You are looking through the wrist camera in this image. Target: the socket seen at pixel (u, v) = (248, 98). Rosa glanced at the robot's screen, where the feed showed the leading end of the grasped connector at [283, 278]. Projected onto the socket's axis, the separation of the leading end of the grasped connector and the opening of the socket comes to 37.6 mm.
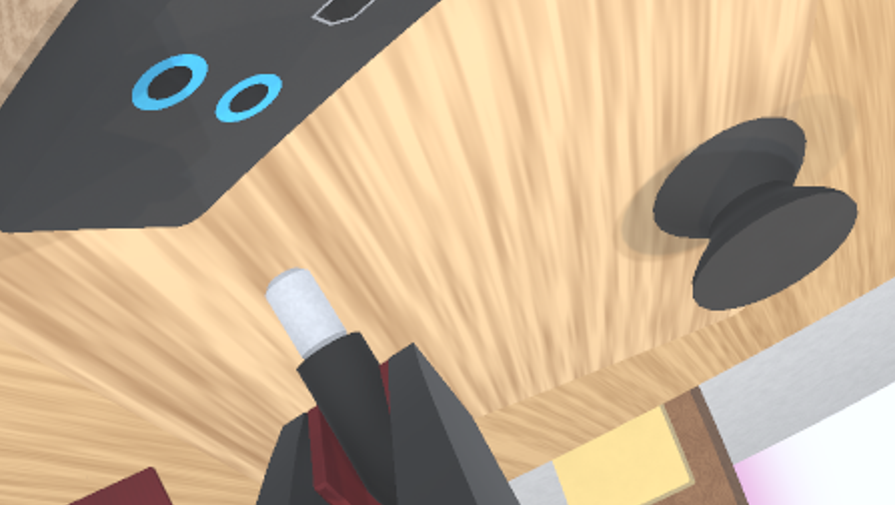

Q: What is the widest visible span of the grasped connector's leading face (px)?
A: 35

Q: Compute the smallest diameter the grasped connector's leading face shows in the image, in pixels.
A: 10

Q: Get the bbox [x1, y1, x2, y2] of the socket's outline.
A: [228, 83, 268, 112]

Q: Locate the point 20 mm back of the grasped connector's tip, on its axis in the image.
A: [348, 384]

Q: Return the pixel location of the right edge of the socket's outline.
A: [268, 87]

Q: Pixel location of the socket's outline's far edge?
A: [253, 107]

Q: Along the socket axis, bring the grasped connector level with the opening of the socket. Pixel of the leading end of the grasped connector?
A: [179, 102]

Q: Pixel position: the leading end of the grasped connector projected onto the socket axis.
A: [350, 261]

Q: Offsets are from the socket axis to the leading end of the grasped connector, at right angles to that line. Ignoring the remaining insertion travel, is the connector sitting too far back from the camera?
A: No.

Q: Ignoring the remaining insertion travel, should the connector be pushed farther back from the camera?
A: Yes.

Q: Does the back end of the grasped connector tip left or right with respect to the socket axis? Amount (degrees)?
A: 2 degrees right

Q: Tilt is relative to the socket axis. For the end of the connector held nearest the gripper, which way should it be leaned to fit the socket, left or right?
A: left
